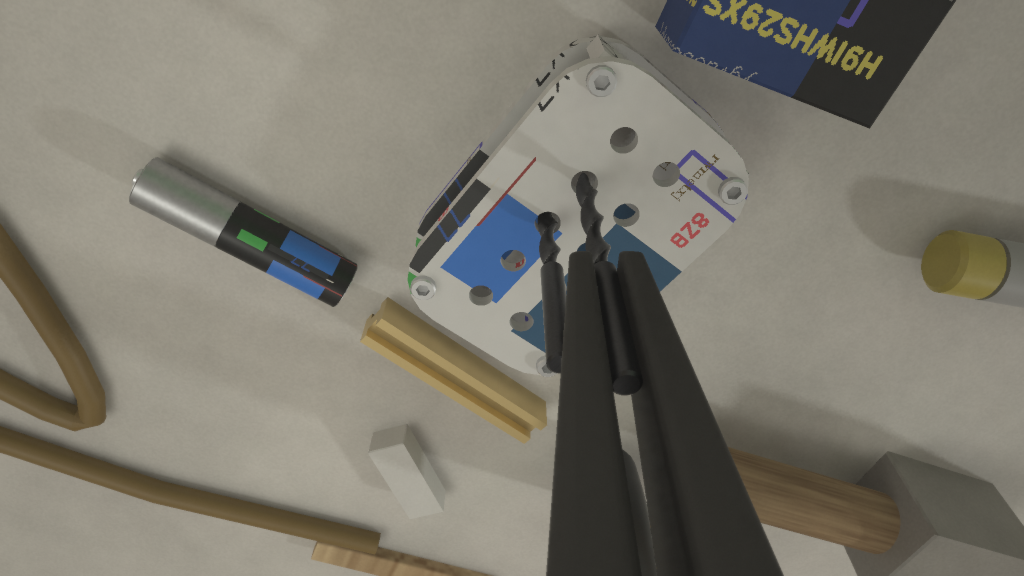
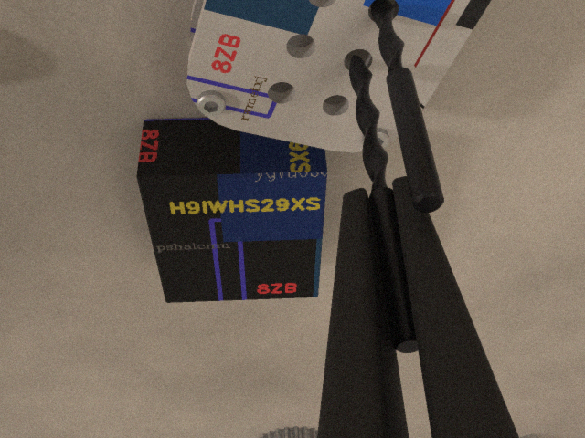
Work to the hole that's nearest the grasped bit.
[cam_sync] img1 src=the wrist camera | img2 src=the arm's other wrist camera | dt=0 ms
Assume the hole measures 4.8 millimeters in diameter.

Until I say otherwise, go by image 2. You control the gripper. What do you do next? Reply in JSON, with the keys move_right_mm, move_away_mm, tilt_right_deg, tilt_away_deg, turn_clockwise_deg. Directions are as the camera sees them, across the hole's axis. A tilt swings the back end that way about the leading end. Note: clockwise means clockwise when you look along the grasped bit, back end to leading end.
{"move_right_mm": 0.0, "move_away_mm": -0.3, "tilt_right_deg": 0, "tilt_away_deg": 0, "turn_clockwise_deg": 0}

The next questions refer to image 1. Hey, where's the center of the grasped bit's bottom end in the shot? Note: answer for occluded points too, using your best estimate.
(584, 182)

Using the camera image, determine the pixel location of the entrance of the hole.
(584, 183)

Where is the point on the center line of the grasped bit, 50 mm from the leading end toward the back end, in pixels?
(622, 363)

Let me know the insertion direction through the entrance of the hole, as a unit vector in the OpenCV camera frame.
[0.00, -0.55, 0.84]

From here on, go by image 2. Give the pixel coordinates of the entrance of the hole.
(358, 60)

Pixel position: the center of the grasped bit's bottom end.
(358, 62)

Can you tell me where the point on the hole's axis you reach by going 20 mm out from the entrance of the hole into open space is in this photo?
(373, 144)

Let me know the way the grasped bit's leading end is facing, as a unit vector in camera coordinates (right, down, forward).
[-0.05, -0.77, 0.64]

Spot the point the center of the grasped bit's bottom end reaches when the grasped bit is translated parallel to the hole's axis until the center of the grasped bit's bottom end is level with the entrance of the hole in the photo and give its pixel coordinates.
(358, 62)

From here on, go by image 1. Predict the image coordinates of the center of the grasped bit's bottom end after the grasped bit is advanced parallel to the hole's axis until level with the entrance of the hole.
(584, 181)
